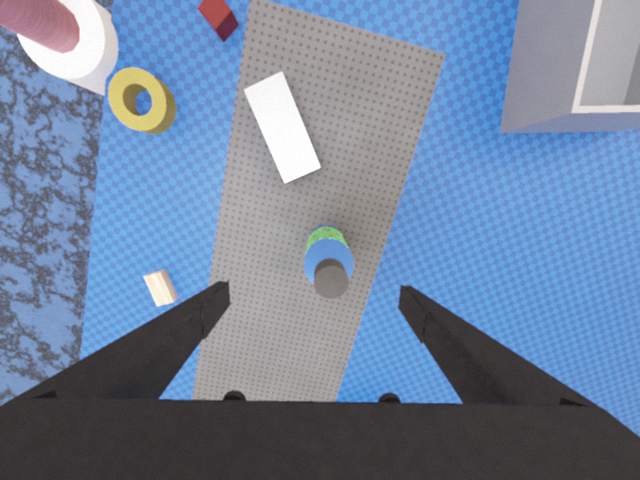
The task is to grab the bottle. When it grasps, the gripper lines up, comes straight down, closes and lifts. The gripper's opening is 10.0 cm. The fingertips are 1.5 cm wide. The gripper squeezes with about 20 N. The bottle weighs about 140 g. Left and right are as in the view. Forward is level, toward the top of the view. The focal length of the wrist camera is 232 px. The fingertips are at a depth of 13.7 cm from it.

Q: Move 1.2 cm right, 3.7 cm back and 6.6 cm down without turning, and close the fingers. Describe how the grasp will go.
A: The fingers miss it, and close on air.

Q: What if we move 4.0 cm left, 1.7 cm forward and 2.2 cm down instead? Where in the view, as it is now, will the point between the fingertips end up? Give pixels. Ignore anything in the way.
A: (254, 255)

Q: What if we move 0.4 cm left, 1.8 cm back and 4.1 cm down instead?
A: (310, 291)

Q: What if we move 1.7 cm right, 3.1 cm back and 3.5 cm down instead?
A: (337, 310)

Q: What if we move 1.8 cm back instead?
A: (315, 321)

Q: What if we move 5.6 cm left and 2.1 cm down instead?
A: (232, 280)

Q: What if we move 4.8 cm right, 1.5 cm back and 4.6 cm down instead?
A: (375, 285)

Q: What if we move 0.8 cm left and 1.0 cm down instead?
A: (302, 287)

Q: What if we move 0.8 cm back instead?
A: (315, 307)
